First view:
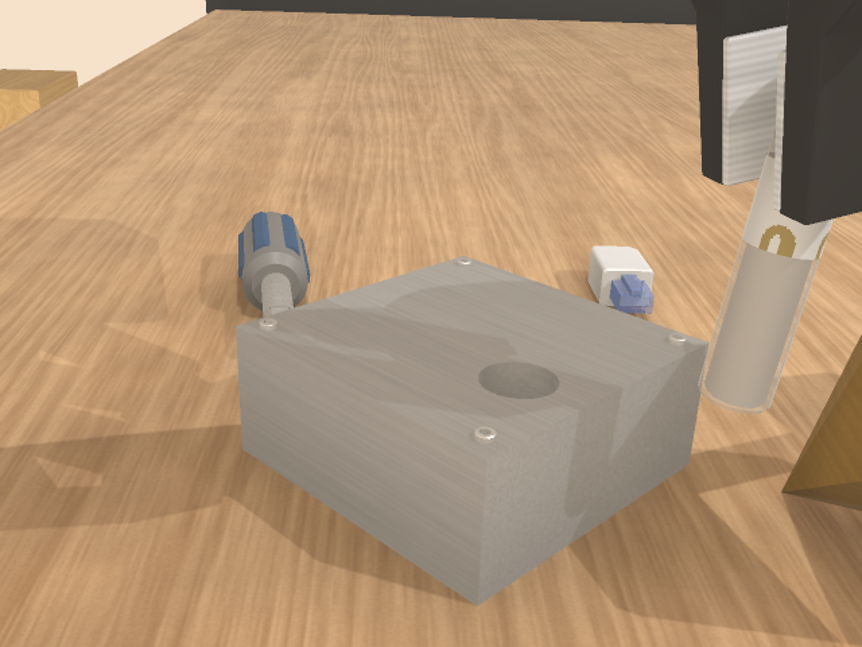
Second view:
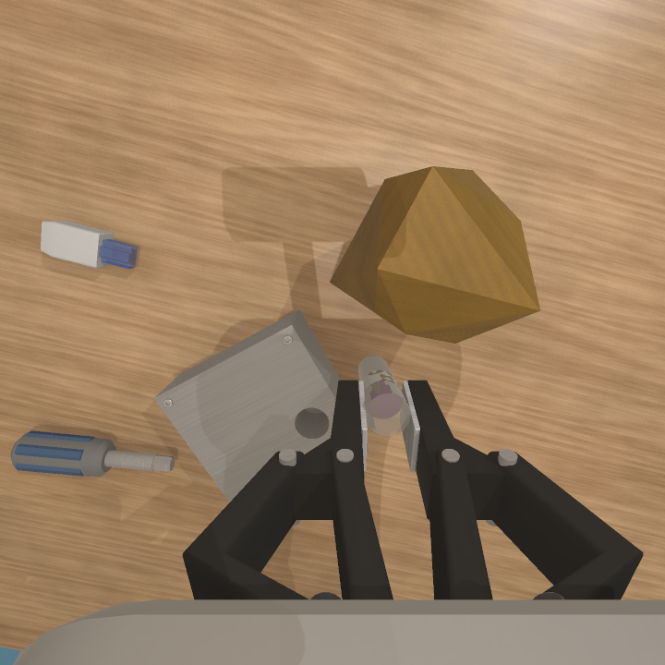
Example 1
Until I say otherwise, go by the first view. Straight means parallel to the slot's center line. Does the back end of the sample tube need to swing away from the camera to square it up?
No
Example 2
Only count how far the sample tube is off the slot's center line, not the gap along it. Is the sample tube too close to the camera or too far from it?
Too close
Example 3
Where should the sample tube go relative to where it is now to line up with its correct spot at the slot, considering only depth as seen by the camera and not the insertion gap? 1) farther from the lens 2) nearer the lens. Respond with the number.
1
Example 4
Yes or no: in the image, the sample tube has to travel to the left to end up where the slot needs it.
Yes
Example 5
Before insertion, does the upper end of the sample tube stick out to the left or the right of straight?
right
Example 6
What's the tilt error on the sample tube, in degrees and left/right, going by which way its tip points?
7° left
